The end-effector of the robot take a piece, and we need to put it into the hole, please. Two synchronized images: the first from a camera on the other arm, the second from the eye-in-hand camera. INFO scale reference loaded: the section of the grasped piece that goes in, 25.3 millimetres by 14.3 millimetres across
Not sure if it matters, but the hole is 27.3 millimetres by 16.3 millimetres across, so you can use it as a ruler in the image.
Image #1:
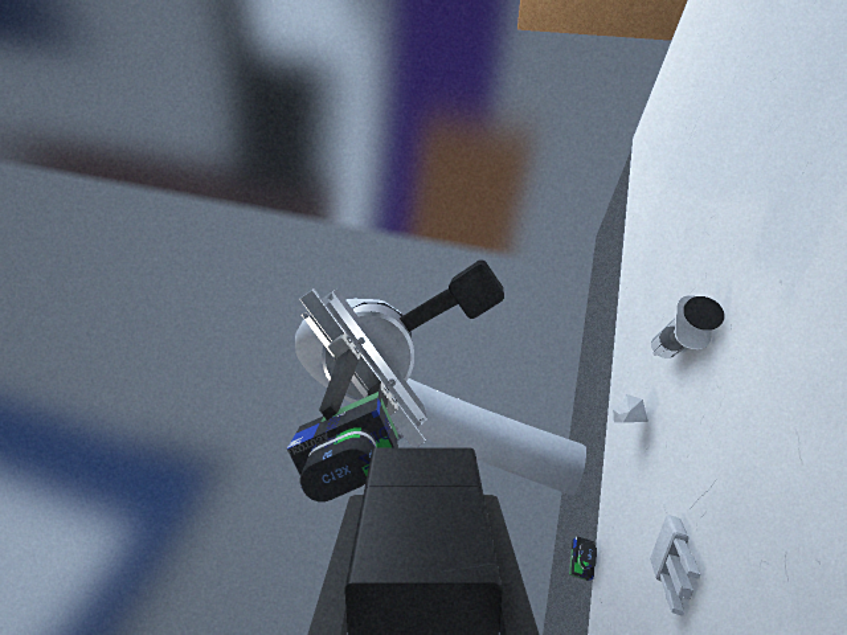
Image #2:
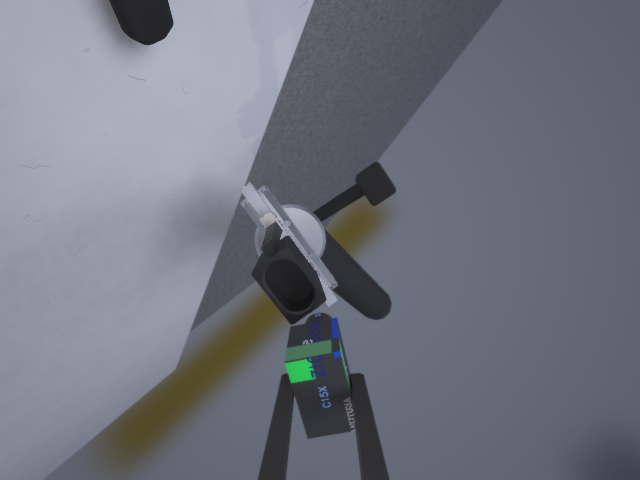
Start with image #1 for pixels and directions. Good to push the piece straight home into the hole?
Not yet. Swing the piece's tail end 3 degrees to the right and 10 degrees nearer to the camera, pivoting on its tip. Roll it 23 degrees anticlockwise, as seen from its tail end. Shift the piece 27.3 mm to the right and 5.5 mm nearer to the camera. Then slide it straight in.

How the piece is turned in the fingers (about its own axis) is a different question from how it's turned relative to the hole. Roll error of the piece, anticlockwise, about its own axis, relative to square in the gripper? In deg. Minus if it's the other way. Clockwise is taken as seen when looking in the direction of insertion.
+12

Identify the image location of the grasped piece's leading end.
[337, 475]

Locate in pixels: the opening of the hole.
[423, 476]

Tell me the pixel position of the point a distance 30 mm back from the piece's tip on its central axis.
[347, 438]

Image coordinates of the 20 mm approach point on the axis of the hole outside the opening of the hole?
[423, 441]

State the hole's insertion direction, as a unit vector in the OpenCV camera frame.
[0.00, 0.29, -0.96]

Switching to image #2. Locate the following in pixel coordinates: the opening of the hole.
[289, 286]

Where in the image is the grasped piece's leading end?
[322, 334]

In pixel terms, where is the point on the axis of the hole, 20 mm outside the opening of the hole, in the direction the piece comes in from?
[289, 300]

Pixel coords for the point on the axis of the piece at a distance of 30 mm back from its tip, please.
[323, 379]

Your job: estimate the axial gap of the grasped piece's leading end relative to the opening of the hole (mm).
2.2 mm

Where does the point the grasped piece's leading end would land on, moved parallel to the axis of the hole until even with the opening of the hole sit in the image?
[322, 332]

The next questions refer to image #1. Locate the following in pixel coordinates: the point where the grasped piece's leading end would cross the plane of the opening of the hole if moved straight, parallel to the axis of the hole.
[335, 480]
